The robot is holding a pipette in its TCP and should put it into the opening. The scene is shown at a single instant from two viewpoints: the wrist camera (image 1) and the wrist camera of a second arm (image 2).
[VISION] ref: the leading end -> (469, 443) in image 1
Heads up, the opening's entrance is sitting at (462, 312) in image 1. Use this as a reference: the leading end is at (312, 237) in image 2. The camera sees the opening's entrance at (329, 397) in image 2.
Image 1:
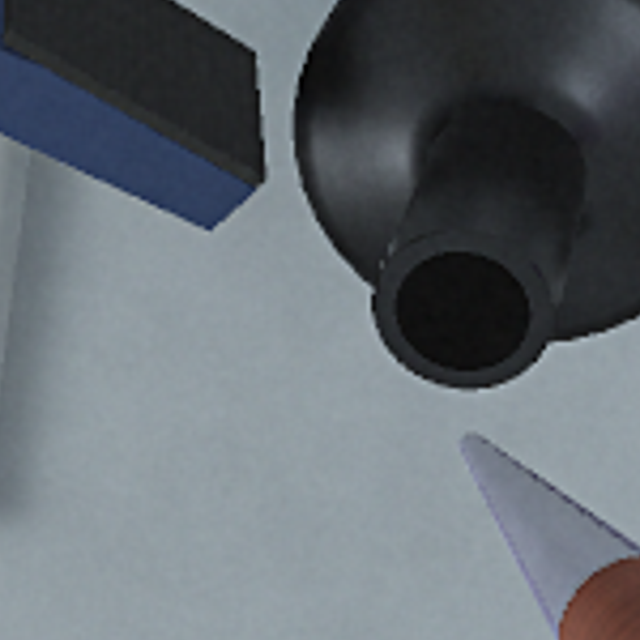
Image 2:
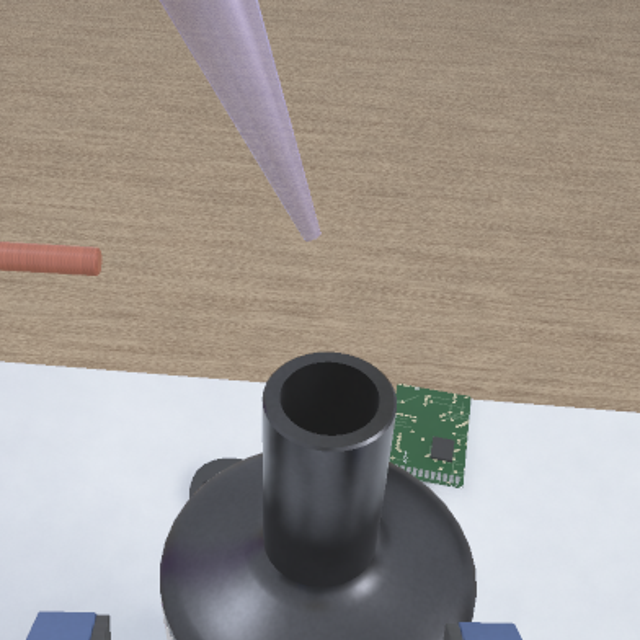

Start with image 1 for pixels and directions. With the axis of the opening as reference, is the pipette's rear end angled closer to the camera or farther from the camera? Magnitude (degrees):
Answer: 13° closer
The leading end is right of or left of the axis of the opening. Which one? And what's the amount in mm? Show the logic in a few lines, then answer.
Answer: Leading end at (469, 443), opening at (462, 312)
Gap along the axis ≈ 25.8 mm
Pushed straight in, it lands at (507, 314)
Its miss has a component of 43.1 px right
Scale that way ≈ 9.69 px/mm
Offset = 43.1 / 9.69 = 4.4 mm
Answer: 4.4 mm right
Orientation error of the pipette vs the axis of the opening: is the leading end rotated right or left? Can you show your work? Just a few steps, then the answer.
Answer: Leading end at (469, 443)
30 mm back along its center line: (601, 593)
If it were straight, that would be at (413, 637)
The difference has a component of 167.3 px right
At about 12.41 px/mm, that's 167.3 / 12.41 = 13.5 mm
Its rear end leans asin(13.5 / 30) = 27° that way, so its leading end points left
Answer: left
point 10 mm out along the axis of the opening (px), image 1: (447, 358)
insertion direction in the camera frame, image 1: [-0.02, -0.40, 0.92]
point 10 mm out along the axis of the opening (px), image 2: (333, 346)
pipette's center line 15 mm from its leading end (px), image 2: (264, 124)
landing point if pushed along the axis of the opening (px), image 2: (306, 380)
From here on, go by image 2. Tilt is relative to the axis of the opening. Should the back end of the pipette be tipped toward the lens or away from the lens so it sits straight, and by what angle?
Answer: Toward the lens, 17°
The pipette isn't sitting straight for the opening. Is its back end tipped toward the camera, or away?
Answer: Away
